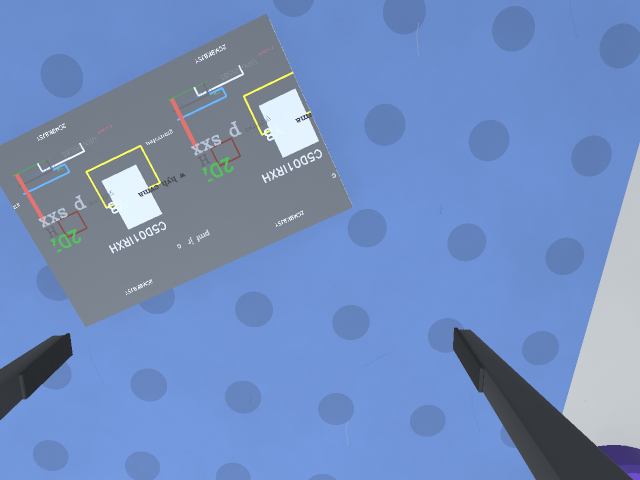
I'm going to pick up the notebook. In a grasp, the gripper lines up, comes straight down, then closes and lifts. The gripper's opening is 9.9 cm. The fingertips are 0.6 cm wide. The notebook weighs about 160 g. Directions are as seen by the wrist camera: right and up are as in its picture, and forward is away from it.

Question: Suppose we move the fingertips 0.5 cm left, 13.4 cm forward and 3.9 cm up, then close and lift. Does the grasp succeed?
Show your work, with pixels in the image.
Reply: Open fingertips: [187, 217] and [376, 214]
Their height above the table: 0.0 cm
Way in: a finger hits the notebook at [180, 227].
Answer: No.

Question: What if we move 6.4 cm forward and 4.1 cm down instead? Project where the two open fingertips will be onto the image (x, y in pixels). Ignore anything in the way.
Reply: [153, 415] and [409, 412]
